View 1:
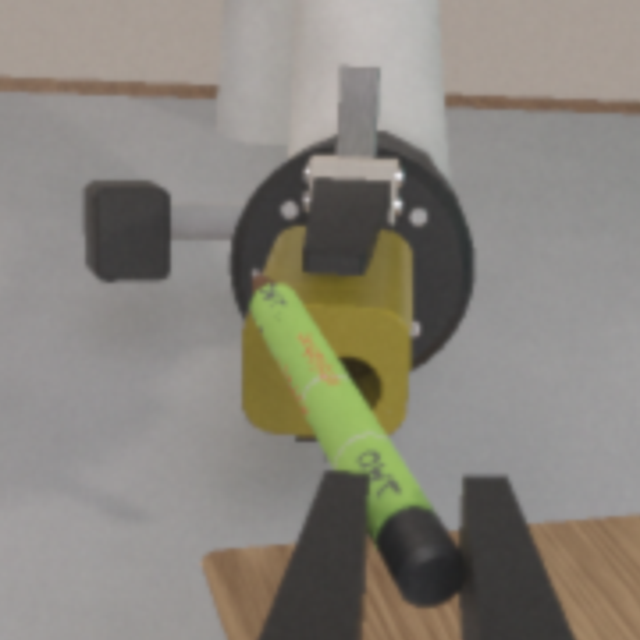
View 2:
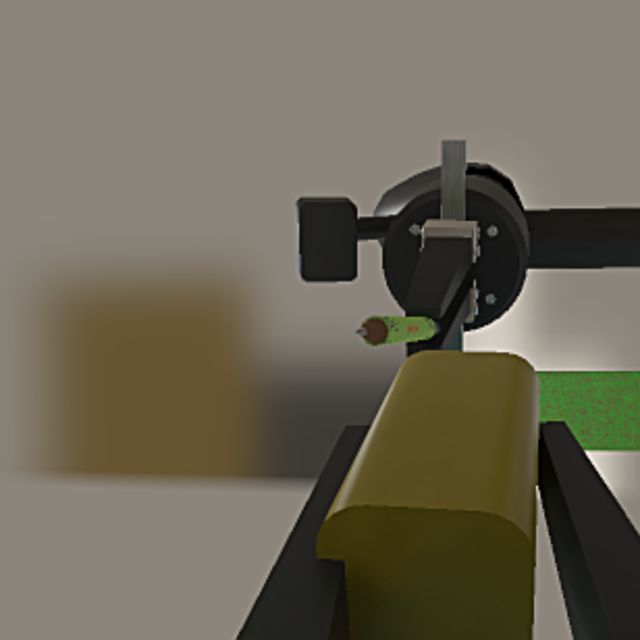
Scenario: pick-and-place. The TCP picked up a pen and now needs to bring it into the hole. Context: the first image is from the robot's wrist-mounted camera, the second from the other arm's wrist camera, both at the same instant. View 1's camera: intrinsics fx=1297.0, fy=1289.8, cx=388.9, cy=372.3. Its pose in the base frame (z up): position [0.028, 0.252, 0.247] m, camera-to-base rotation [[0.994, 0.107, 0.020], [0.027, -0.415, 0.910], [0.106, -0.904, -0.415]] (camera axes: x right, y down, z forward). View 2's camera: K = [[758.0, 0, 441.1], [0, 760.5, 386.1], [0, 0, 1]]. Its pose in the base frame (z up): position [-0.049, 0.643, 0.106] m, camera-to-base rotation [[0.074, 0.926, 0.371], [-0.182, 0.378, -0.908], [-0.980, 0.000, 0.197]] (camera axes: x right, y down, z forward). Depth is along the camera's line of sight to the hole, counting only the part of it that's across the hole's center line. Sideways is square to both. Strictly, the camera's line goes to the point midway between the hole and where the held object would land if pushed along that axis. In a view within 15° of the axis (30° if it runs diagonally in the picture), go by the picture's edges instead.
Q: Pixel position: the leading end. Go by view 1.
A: x=254, y=271
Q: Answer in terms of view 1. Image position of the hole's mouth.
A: x=347, y=389
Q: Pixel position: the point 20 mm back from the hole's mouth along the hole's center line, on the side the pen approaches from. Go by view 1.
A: x=341, y=428
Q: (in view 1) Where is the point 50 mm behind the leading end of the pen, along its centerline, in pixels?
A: x=316, y=378
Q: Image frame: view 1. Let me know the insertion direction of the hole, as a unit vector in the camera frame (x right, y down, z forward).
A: [0.02, -0.36, 0.93]
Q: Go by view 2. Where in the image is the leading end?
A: x=357, y=331
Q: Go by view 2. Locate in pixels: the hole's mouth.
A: x=484, y=448
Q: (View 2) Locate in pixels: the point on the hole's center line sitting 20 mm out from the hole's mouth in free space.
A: x=490, y=410
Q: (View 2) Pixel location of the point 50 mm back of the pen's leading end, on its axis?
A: x=399, y=329
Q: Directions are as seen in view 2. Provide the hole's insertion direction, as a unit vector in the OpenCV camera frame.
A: [-0.13, 0.38, -0.92]
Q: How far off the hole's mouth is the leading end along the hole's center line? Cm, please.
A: 2.69 cm
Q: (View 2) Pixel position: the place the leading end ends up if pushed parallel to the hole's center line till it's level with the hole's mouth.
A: x=328, y=371
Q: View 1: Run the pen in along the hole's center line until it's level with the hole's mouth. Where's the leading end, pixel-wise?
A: x=270, y=232
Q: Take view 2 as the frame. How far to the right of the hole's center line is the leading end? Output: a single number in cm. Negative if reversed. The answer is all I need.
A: -3.71
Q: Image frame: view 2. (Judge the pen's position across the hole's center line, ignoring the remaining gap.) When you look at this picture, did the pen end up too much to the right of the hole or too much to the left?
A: left
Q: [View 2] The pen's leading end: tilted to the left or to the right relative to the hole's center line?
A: Left
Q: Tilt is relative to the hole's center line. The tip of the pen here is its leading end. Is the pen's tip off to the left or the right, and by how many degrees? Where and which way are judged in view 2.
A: The left, 8°
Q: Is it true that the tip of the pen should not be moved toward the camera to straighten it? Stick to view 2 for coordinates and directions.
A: Yes
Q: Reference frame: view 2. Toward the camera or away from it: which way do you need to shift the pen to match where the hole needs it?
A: Away
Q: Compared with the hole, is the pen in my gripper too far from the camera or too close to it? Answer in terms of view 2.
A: It's too close to the camera.
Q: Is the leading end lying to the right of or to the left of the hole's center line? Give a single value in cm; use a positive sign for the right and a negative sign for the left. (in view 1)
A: -2.29
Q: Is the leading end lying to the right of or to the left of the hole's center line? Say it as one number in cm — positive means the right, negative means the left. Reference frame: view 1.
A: -2.29
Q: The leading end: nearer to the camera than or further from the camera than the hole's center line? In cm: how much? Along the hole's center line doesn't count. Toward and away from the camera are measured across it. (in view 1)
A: Nearer, 2.93 cm
